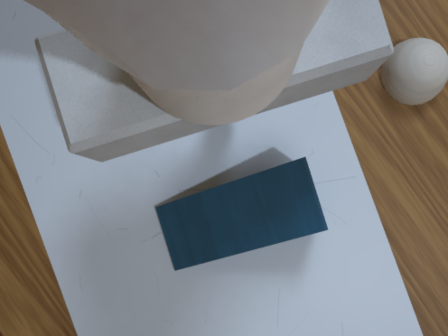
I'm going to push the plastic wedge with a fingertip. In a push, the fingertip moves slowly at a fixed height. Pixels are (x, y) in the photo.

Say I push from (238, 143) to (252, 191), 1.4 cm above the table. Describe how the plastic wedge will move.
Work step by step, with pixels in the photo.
In the photo, it goes mostly down.
The center of mass is at (256, 210).
The push's line passes through the center of mass.
Pushing down, through the center of mass, slides it with almost no turn.
Answer: It slides along with almost no turn.
